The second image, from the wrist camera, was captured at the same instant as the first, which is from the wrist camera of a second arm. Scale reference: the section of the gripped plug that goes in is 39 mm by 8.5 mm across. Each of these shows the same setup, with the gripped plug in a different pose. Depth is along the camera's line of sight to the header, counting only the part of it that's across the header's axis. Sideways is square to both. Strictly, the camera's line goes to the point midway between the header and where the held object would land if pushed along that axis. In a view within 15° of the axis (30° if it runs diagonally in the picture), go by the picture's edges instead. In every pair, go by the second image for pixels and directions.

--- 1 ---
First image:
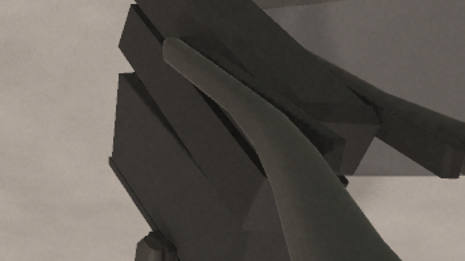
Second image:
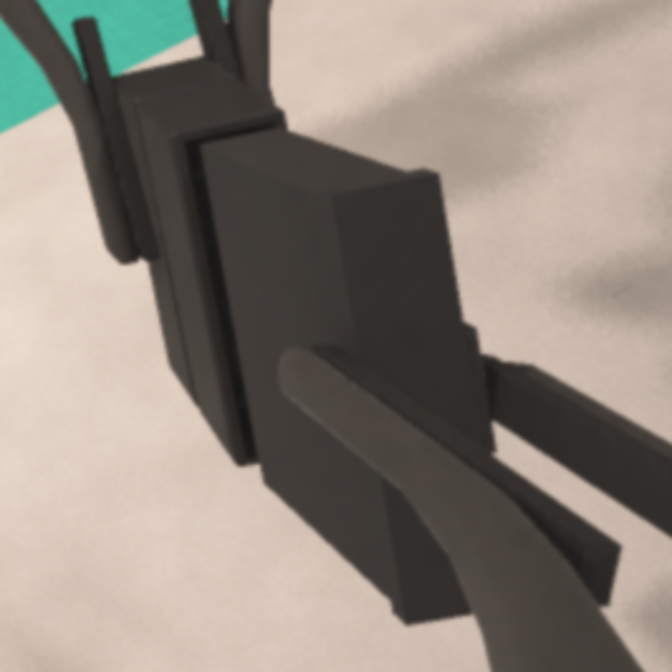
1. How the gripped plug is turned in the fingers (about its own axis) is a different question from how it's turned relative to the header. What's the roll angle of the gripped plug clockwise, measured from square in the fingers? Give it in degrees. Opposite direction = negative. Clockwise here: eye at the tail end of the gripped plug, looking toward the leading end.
-16
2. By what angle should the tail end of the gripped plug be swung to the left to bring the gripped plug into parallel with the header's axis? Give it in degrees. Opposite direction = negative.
9
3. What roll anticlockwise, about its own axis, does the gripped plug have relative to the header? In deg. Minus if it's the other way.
-3
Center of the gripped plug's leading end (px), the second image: (270, 307)
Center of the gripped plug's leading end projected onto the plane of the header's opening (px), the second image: (260, 296)

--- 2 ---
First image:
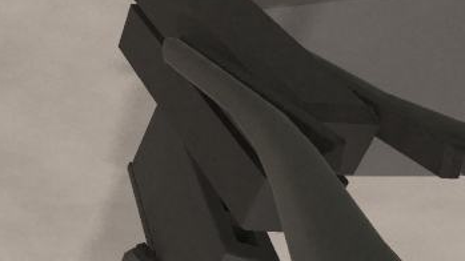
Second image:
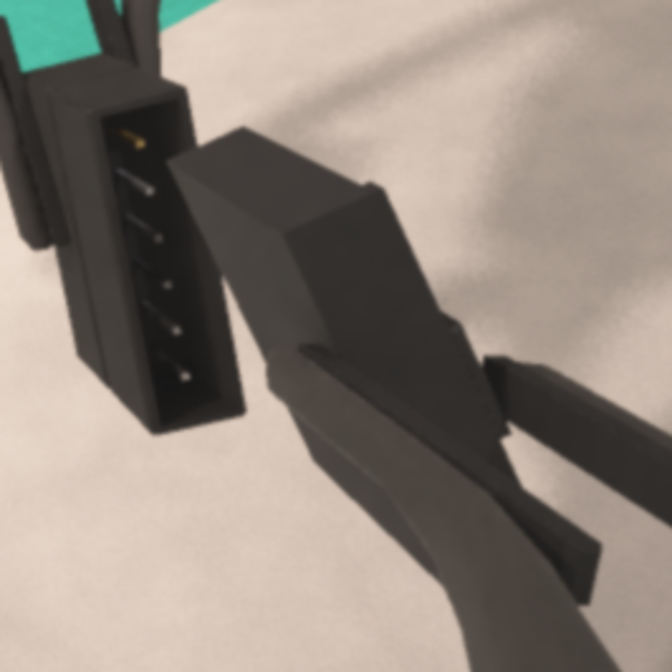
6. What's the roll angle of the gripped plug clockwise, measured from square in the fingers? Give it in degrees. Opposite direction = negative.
-31
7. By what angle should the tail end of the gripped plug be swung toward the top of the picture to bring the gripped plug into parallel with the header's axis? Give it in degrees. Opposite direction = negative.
2
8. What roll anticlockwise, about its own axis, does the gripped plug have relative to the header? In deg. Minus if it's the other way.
14
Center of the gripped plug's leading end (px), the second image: (277, 296)
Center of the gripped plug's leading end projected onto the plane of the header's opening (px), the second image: (224, 261)

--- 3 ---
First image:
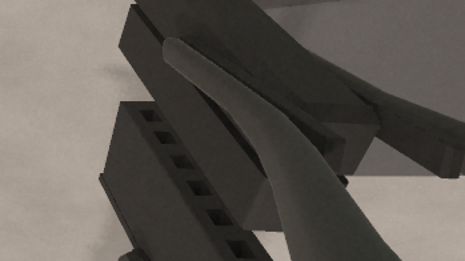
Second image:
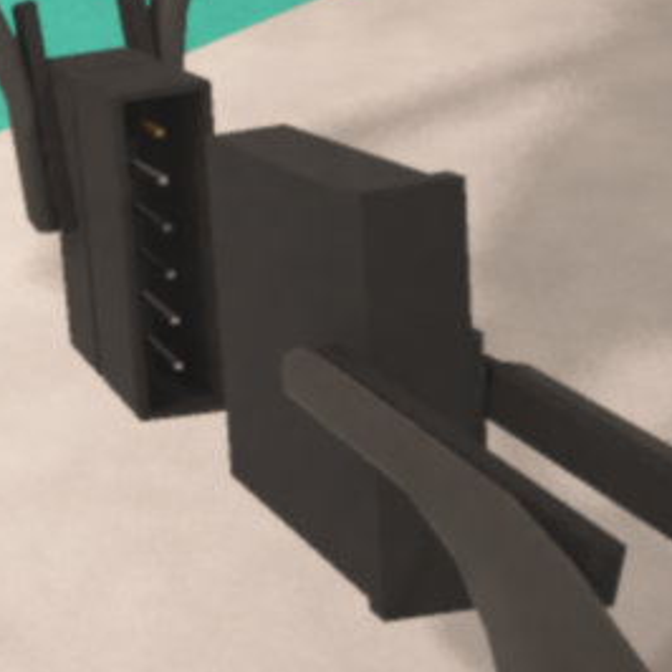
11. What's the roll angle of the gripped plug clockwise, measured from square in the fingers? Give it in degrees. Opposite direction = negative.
-11
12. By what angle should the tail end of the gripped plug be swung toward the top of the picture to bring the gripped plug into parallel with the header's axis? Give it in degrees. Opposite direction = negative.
-3
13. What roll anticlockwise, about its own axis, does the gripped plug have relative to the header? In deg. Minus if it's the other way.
0
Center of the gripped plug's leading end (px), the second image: (255, 302)
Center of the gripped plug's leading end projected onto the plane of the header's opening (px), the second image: (195, 259)
